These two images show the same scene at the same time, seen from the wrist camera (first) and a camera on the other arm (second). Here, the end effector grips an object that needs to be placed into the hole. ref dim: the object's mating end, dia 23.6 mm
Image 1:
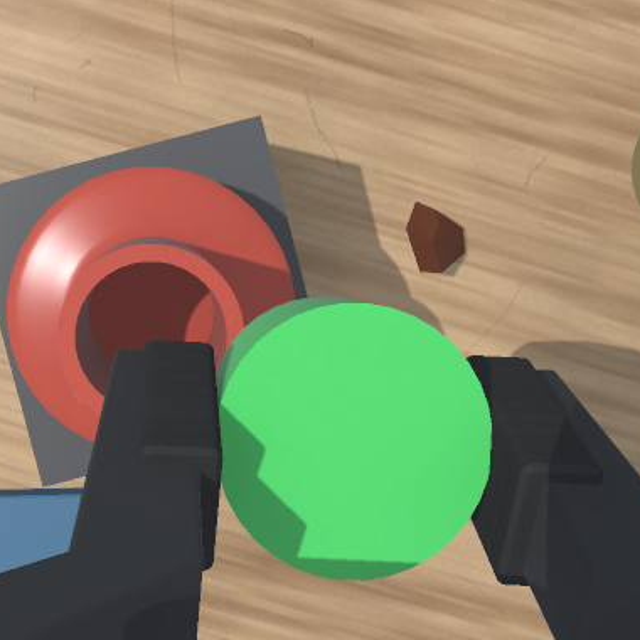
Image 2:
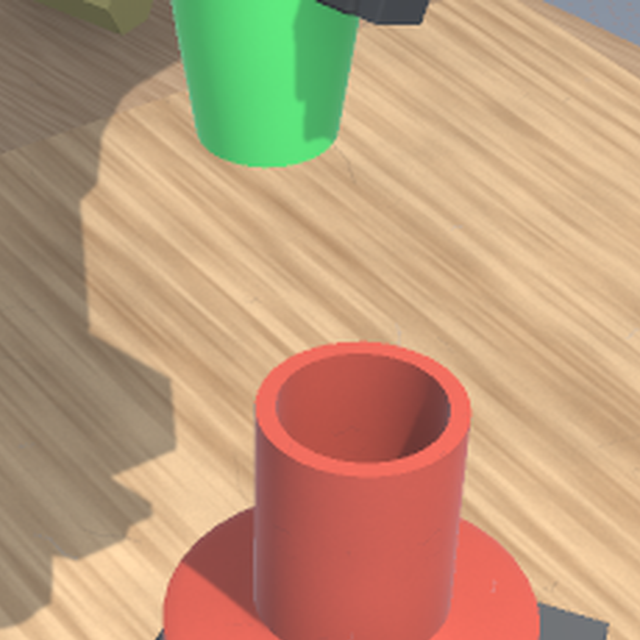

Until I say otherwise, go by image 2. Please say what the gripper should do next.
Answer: Move the object 14.2 mm to the right and 11.4 mm nearer to the camera. Then guide it straight in.
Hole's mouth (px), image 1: (150, 337)
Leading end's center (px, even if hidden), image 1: (296, 381)
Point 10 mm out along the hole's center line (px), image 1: (150, 346)
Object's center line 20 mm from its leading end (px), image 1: (325, 411)
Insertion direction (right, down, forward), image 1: [-0.01, -0.03, 1.00]
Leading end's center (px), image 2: (267, 127)
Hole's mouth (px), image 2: (363, 406)
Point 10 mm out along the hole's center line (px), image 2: (366, 347)
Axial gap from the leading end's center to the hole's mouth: 35.9 mm
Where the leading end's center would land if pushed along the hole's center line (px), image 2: (264, 353)
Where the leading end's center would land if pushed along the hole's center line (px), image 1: (263, 341)
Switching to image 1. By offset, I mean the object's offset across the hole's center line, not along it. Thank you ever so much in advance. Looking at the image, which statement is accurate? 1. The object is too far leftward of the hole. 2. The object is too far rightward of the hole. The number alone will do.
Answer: 2
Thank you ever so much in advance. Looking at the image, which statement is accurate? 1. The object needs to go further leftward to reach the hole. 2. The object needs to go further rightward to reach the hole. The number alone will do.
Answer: 1
